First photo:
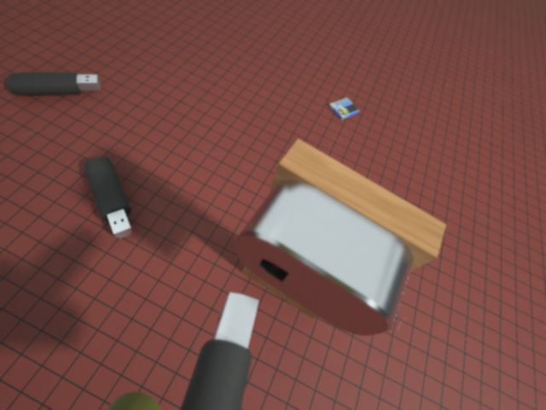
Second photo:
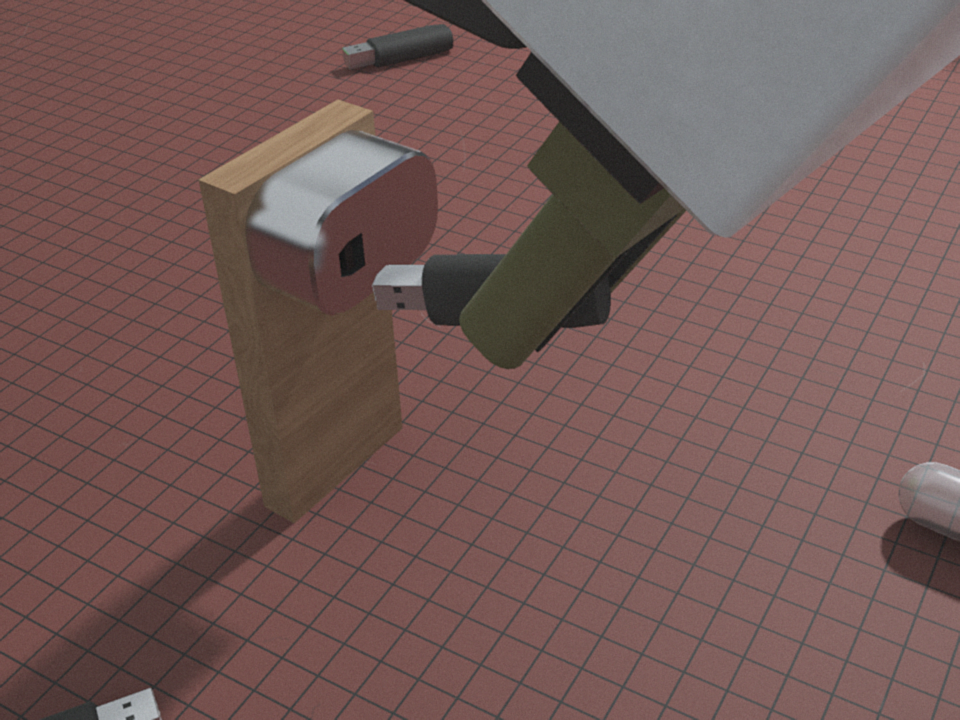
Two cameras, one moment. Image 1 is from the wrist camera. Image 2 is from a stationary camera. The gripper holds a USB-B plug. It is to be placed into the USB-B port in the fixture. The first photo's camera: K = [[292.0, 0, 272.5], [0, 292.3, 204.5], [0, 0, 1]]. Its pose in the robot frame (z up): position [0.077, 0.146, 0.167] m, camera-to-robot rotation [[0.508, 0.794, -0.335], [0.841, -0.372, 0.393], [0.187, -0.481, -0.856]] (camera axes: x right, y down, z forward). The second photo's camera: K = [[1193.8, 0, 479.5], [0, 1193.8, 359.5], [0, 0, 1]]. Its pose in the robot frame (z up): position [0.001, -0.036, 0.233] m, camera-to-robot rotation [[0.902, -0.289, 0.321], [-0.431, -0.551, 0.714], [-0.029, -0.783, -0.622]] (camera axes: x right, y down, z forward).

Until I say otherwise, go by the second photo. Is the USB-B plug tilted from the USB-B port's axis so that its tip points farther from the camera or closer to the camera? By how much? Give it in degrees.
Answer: closer, 5°
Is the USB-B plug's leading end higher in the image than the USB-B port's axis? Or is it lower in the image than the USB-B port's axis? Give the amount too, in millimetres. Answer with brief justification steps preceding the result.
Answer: Tip at x=381, y=290, USB-B port at x=351, y=257
Gap along the axis ≈ 10.4 mm
Pushed straight in, it lands at x=344, y=274
Its miss has a component of 18.7 px down in the image
Scale that way ≈ 4.7 px/mm
Offset = 18.7 / 4.7 = 4.0 mm
So: lower, 4.0 mm
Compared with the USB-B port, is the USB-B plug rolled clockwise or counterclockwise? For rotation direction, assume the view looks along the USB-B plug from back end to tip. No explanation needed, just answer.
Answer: clockwise
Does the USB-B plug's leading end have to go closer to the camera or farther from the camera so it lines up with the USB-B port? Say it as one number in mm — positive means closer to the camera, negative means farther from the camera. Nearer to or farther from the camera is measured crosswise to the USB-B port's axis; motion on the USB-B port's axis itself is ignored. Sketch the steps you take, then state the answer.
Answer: The second photo: tip at x=381, y=290, USB-B port at x=351, y=257
The first photo: tip at x=240, y=300, USB-B port at x=273, y=269
Let g be the gap along the axis, d the offset away from the second photo's camera, and s the offset downward in the second photo
s ≈ 4.0 mm
In the second photo it looks 8.3 mm out along the axis: 0.81 g + 0.59 d - 0.01 s = 8.3
In the first photo it looks -2.9 mm across the axis (right is positive): 0.73 d - 0.69 s = -2.9
Solving: g = 10.4 mm, d = -0.2 mm
So: -0.2
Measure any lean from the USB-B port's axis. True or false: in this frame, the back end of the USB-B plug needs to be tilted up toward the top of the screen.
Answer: False
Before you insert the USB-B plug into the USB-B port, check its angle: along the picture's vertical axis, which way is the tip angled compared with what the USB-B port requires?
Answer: Down
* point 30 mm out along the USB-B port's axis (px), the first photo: x=201, y=386
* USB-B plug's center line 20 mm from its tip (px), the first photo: x=215, y=390
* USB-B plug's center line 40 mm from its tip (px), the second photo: x=563, y=290
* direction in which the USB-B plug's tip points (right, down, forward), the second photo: [-0.92, -0.03, 0.39]
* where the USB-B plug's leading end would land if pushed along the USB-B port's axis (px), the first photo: x=262, y=266
